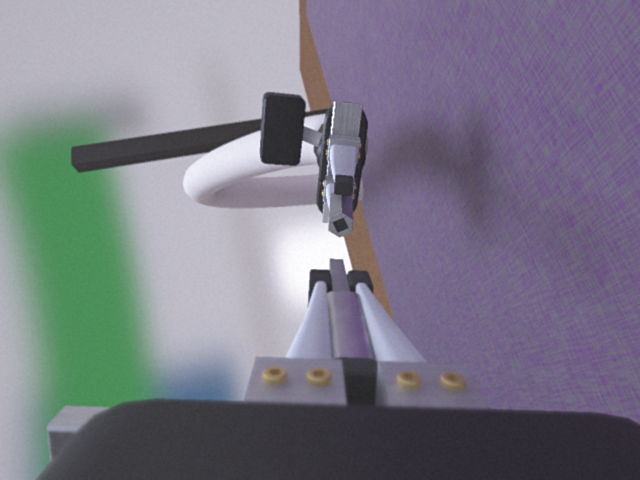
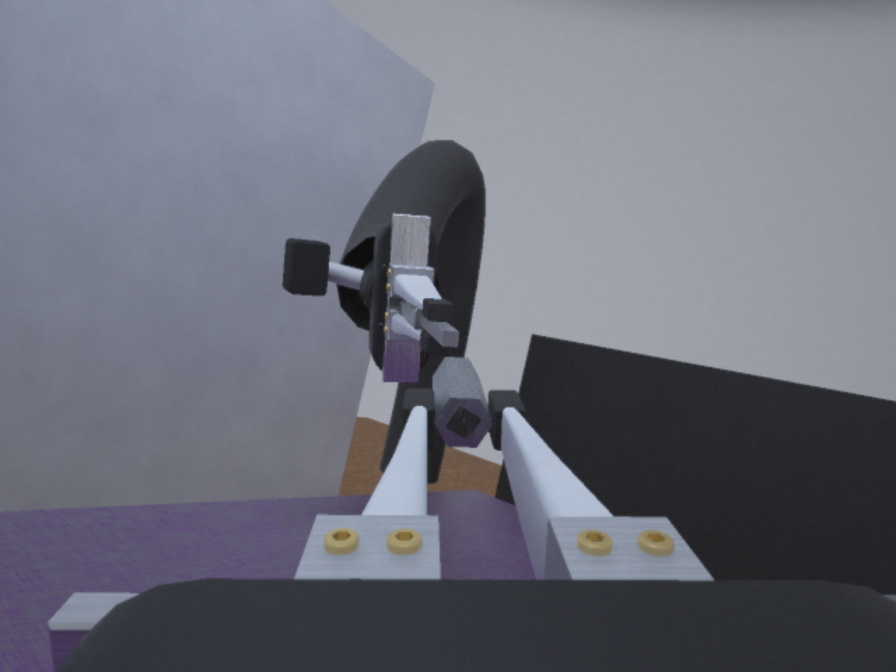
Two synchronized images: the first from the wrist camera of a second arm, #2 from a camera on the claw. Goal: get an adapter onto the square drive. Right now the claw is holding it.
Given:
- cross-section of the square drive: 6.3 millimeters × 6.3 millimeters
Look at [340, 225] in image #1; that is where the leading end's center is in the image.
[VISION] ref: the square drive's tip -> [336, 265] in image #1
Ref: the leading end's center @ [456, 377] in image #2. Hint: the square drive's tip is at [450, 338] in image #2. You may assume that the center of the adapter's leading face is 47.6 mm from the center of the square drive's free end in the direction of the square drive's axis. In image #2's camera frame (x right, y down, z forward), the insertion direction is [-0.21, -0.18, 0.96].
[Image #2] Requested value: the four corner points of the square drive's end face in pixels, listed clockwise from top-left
[443, 330], [459, 331], [457, 346], [442, 346]
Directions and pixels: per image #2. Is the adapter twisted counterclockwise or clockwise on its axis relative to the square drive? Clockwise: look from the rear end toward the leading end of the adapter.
clockwise
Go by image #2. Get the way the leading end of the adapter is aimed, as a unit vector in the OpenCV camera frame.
[-0.03, -0.21, 0.98]
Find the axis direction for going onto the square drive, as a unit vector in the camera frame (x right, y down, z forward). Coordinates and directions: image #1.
[0.01, 0.23, -0.97]
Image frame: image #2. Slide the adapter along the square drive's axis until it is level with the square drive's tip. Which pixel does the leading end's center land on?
[428, 347]
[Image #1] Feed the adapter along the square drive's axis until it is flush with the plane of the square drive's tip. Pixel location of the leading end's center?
[346, 246]
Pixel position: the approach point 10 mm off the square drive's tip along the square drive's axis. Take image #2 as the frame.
[456, 343]
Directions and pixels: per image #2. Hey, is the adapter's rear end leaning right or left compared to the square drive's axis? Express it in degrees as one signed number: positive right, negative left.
-10
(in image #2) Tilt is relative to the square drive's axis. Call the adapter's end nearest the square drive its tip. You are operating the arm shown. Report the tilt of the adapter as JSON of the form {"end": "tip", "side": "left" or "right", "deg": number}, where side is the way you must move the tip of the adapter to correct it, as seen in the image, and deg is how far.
{"end": "tip", "side": "left", "deg": 10}
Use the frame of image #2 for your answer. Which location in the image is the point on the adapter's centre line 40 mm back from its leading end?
[463, 419]
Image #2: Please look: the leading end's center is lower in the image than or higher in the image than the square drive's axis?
lower
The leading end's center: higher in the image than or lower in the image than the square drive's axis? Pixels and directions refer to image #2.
lower
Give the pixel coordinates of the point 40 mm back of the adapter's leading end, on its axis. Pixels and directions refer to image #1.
[340, 201]
